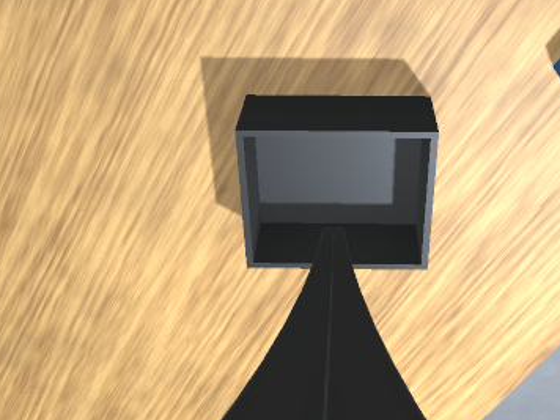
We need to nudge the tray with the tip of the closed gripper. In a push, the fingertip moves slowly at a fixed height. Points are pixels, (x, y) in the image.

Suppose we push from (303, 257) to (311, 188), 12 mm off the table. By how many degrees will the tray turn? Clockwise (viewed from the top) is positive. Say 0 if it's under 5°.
8
